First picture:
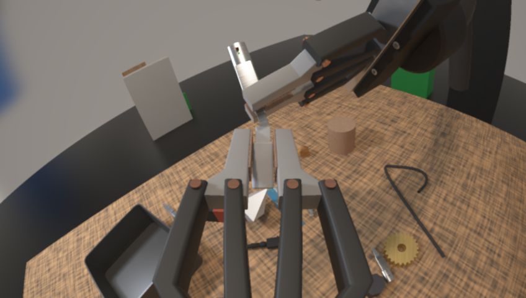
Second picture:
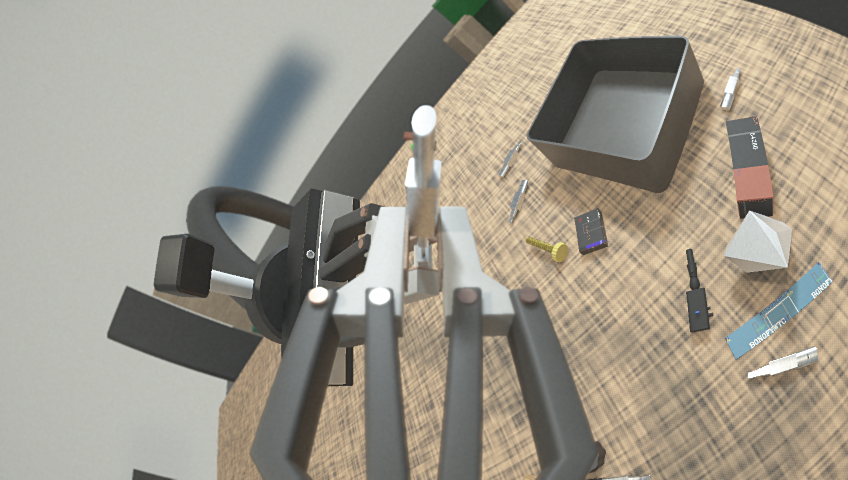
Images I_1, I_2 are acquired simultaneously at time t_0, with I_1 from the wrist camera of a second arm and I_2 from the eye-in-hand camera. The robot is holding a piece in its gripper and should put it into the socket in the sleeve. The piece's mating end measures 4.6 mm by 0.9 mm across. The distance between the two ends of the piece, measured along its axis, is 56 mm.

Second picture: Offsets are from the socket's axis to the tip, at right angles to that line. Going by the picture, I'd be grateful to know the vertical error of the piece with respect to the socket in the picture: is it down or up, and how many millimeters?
Down, 1 mm
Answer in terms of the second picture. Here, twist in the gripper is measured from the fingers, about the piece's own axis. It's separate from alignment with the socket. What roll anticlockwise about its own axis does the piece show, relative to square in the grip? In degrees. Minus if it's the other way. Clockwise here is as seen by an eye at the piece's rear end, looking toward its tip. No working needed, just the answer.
-6
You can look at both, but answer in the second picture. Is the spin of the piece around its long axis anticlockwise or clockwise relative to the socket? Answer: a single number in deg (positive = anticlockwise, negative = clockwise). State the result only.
-6
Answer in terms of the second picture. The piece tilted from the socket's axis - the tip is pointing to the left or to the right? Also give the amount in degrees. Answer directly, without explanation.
0°
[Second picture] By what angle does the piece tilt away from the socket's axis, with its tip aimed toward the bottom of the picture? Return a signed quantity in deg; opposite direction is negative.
18
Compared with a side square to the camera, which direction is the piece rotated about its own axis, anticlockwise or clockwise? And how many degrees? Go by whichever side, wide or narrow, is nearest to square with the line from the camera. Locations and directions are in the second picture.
5° clockwise
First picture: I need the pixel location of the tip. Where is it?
x=265, y=126
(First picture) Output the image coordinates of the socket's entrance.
x=262, y=127
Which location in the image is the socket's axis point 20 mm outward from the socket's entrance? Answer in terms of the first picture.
x=262, y=93
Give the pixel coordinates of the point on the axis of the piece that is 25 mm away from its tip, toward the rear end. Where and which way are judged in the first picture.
x=250, y=86
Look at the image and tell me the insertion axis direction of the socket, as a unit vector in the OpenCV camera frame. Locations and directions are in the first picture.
[0.00, 0.98, -0.21]
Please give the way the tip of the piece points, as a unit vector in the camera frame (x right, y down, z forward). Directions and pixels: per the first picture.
[0.32, 0.93, -0.20]
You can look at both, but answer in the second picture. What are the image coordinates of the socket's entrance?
x=423, y=250
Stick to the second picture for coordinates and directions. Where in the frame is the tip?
x=423, y=253
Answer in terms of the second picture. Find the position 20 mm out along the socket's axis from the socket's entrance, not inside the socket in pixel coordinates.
x=422, y=233
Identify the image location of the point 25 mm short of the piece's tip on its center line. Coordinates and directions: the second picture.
x=423, y=206
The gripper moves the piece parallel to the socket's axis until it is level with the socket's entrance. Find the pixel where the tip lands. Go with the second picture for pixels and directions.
x=423, y=253
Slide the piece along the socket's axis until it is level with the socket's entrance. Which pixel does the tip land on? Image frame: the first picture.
x=265, y=127
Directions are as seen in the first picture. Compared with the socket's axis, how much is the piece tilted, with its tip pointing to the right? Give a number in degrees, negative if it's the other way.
18
